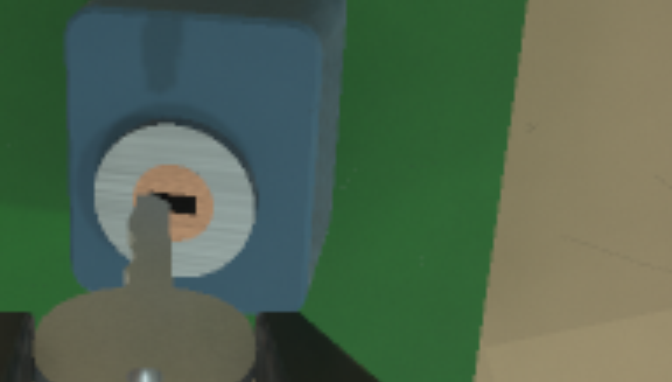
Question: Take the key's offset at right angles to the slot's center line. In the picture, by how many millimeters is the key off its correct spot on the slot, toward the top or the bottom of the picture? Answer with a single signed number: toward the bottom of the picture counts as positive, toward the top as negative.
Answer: -5.9 mm
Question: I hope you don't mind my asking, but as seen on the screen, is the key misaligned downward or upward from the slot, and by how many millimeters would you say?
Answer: Upward, 5.9 mm
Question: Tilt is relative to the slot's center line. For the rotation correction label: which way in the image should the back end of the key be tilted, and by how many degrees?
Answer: Left, 15°
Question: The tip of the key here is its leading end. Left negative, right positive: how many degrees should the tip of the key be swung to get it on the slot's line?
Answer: 15°
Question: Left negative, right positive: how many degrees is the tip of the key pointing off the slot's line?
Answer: -15°
